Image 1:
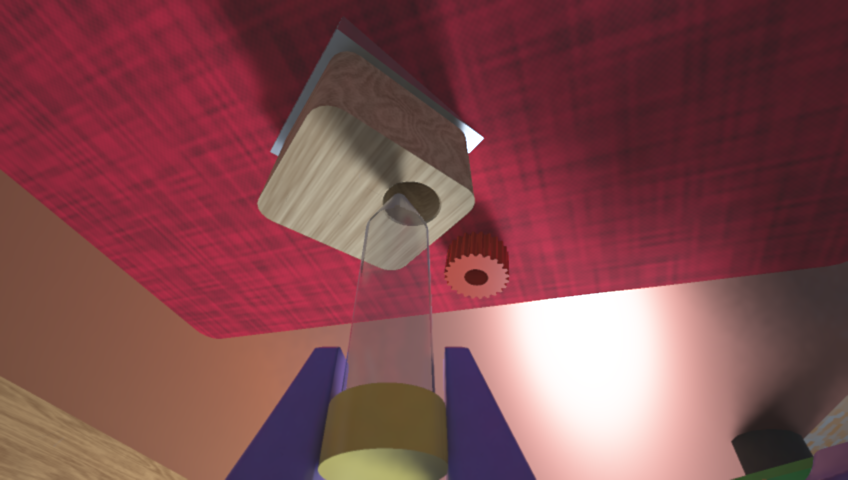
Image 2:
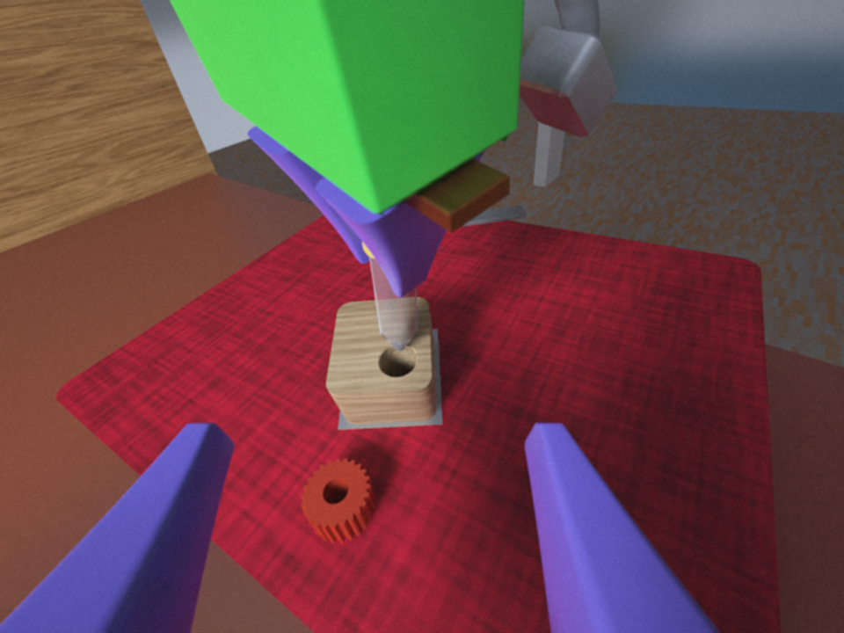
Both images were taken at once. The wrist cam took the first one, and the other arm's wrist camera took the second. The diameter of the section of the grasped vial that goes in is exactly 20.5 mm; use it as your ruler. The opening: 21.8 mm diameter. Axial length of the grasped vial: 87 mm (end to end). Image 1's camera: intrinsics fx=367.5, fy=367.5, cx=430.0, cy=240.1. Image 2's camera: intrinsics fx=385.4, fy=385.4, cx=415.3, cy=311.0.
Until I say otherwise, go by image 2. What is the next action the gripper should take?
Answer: Tilt the grasped vial's rear end 5.8 deg to the left, pivoting on its tip. Move the grasped vial 3 mm to the left and 6 mm toward the viewer. Then guide it straight in.
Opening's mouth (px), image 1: (411, 205)
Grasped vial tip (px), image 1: (399, 199)
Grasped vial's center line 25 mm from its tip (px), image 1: (396, 246)
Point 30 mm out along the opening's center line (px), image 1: (408, 267)
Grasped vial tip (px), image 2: (400, 347)
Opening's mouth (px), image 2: (397, 359)
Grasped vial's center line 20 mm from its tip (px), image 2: (398, 325)
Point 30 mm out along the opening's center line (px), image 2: (389, 328)
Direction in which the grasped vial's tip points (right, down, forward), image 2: [0.02, 0.67, 0.75]
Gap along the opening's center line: 3 mm
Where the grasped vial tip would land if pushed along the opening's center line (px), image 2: (400, 349)
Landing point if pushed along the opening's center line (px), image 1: (399, 194)
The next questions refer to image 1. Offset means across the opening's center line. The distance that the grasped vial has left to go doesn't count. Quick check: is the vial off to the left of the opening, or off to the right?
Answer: It's off to the left.
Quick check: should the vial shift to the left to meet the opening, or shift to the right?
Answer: It should shift to the right.
